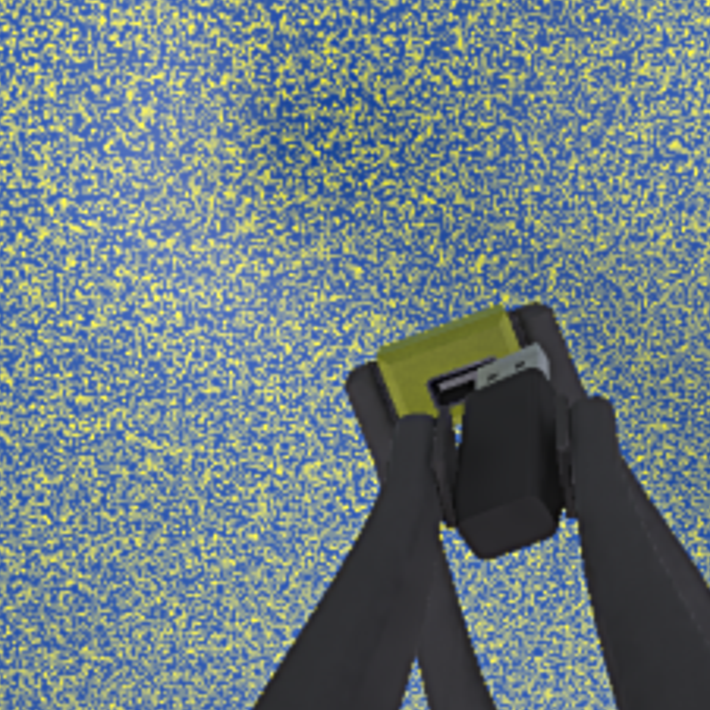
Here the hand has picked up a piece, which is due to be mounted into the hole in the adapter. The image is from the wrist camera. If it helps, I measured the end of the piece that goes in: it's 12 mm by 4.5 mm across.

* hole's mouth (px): (466, 383)
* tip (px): (512, 364)
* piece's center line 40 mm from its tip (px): (508, 498)
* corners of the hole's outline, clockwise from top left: (428, 382), (494, 358), (504, 384), (439, 408)

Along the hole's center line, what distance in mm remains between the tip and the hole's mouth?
Hard to tell from nearly end-on: about 0 to 9 mm. A look from the side would help.
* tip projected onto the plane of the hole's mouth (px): (511, 361)

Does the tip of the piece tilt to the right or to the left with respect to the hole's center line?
right

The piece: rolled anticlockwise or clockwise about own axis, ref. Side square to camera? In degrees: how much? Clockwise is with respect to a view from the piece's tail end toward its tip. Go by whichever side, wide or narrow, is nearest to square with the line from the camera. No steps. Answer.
anticlockwise, 29°

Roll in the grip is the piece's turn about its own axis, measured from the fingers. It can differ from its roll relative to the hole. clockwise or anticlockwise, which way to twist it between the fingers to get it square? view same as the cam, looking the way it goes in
clockwise

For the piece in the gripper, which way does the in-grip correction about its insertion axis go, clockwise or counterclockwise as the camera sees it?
clockwise

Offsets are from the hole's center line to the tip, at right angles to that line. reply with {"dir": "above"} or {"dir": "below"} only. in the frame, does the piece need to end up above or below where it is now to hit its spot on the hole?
{"dir": "below"}

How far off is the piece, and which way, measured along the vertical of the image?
4 mm toward the top

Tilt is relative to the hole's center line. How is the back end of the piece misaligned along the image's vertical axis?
Tilted down

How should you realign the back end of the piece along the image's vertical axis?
Tilt it up

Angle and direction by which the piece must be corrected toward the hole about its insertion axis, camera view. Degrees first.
7° clockwise

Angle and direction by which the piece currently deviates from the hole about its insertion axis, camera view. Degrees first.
7° counterclockwise

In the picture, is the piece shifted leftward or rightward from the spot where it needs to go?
It's shifted rightward.

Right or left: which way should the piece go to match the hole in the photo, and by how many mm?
Left, 8 mm
